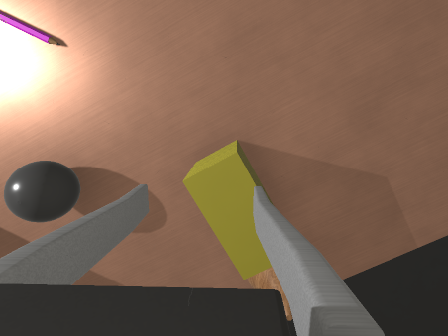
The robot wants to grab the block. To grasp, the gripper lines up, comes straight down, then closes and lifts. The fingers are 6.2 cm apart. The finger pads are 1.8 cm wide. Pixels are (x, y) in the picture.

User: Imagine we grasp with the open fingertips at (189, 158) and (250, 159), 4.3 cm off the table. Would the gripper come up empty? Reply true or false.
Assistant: true
